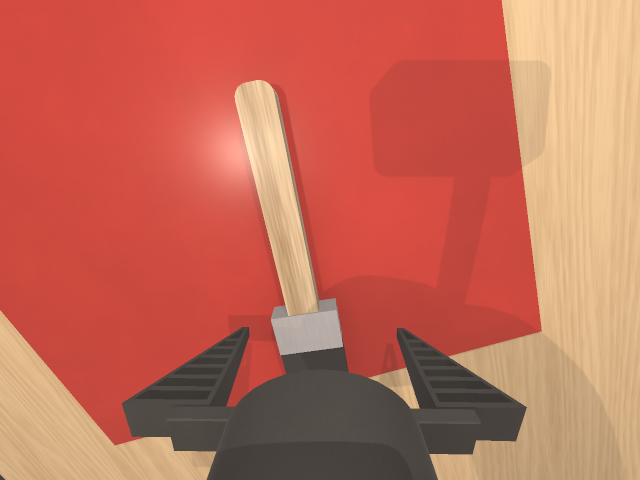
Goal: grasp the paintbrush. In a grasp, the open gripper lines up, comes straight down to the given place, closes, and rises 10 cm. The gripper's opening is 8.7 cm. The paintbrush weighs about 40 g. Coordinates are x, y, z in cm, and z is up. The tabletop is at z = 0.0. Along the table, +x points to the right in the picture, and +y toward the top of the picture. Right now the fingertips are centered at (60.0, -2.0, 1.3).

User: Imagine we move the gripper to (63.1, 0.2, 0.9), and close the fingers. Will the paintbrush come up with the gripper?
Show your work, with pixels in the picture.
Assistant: Open fingertips: (301, 295) and (452, 296)
Their height above the table: 0.9 cm
Way in: a finger hits the paintbrush at (294, 294).
Answer: No
